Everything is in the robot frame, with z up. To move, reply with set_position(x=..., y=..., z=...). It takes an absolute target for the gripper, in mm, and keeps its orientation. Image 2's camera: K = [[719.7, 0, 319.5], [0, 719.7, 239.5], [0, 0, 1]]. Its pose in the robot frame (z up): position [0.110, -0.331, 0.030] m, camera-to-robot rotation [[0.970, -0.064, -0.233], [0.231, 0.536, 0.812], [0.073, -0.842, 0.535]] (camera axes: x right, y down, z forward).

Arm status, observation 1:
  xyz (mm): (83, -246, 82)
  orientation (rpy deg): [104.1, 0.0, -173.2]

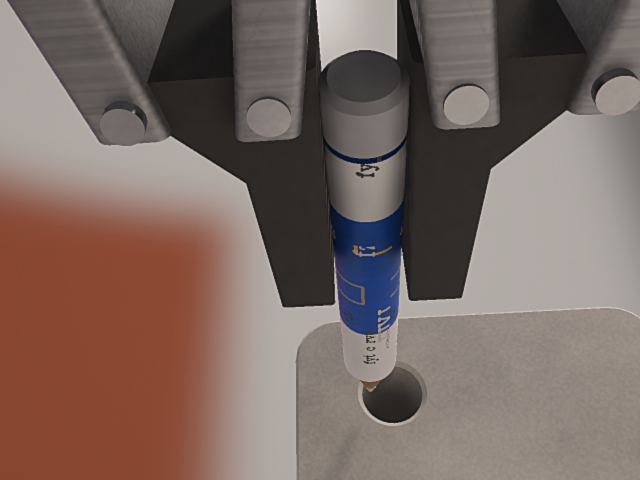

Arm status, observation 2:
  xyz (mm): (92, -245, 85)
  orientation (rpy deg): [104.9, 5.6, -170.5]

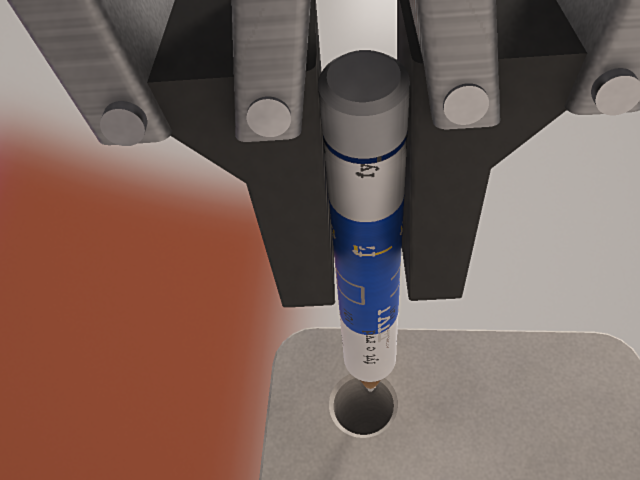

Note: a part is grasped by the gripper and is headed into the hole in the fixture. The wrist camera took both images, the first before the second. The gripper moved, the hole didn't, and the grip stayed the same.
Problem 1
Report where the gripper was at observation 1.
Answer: (83, -246, 82)
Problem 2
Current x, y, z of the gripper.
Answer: (92, -245, 85)
